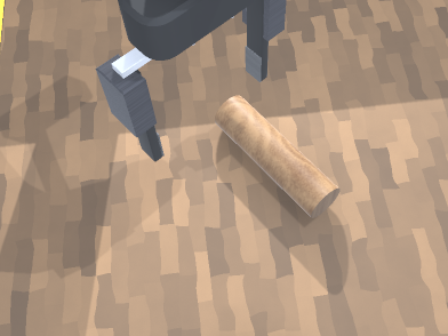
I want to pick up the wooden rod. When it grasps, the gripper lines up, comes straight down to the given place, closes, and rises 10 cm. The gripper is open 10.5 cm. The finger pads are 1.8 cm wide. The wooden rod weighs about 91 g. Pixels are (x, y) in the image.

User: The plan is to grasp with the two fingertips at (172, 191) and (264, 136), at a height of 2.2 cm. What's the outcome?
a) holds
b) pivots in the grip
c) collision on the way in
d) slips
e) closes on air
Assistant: c
